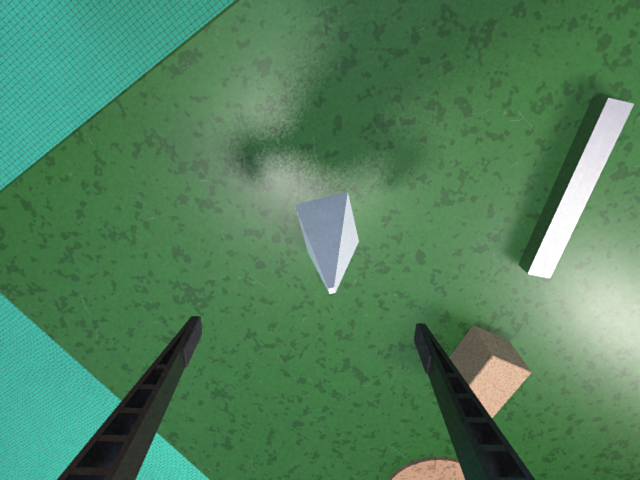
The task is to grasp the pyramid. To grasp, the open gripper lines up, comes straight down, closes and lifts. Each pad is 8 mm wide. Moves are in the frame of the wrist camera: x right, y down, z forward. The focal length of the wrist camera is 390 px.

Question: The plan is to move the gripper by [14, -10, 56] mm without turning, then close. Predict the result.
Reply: It's held firmly, and lifts cleanly.

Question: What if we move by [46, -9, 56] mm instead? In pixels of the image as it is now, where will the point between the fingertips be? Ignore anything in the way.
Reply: [397, 287]

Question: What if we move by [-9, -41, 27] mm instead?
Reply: [291, 225]

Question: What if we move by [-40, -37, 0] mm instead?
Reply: [206, 235]
